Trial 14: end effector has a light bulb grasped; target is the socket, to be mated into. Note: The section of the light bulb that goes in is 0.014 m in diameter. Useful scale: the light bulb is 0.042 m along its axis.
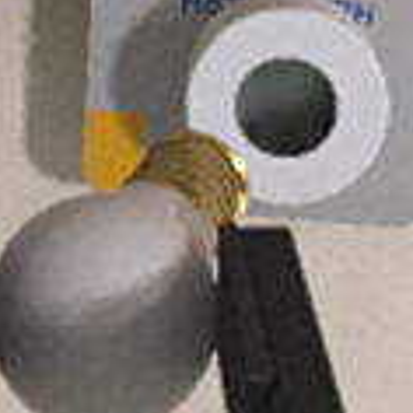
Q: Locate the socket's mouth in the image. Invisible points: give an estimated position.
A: (286, 107)
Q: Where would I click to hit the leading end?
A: (199, 177)
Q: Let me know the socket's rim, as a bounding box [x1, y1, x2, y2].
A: [234, 57, 338, 158]
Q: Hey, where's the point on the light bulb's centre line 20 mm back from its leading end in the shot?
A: (137, 263)
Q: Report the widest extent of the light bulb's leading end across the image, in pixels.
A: 110 px
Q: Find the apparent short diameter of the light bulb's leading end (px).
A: 87 px
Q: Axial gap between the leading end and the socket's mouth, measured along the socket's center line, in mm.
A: Unclear from nearly end-on: roughly 7 to 31 mm. A side view would help.
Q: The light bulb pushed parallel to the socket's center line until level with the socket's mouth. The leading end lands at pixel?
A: (202, 119)
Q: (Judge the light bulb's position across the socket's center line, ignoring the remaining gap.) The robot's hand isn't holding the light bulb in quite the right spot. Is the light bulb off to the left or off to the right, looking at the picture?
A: It's off to the left.
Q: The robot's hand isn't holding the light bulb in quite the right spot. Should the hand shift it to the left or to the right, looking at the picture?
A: It should shift it to the right.
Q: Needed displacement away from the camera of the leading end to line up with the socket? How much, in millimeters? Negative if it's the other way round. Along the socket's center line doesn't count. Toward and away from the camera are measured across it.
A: -1.4
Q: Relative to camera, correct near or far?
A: Near
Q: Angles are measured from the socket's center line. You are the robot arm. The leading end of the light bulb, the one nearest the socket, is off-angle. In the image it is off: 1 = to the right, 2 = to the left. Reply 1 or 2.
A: 1
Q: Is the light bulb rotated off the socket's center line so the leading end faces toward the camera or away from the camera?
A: toward
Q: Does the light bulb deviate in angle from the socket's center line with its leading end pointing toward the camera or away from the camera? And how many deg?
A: toward, 13°
